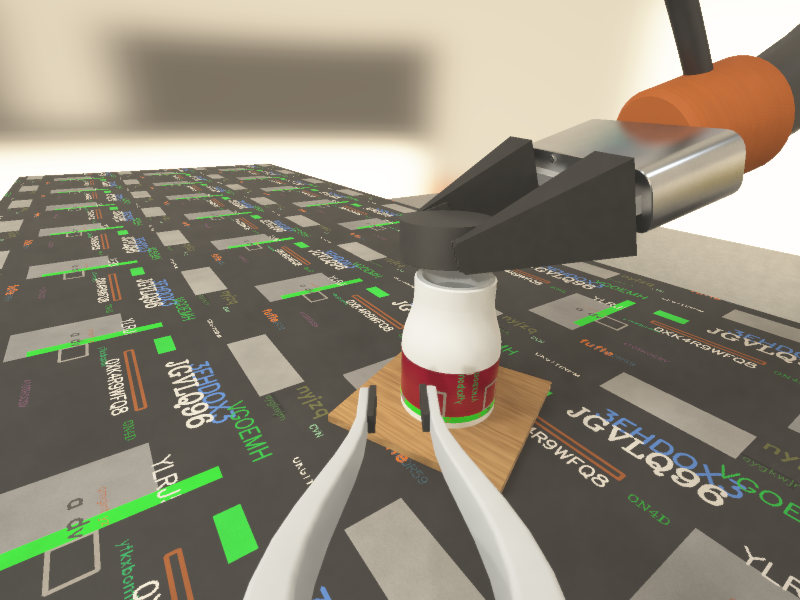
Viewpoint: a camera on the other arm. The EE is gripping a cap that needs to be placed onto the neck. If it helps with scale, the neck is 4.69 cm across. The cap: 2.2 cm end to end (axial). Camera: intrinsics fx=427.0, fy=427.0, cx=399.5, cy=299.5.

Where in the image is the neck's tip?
[455, 275]
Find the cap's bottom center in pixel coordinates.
[445, 257]
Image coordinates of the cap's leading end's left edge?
[399, 255]
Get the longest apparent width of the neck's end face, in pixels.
79 px
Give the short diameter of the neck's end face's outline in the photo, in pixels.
28 px
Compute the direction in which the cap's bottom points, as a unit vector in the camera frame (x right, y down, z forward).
[0.00, 0.93, 0.36]
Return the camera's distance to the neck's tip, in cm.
24.7 cm
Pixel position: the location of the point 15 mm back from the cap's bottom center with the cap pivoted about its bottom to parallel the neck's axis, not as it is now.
[446, 231]
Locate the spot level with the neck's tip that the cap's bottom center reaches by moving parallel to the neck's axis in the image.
[444, 273]
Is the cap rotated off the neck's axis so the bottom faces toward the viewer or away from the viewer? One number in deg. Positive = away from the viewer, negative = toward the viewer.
-3
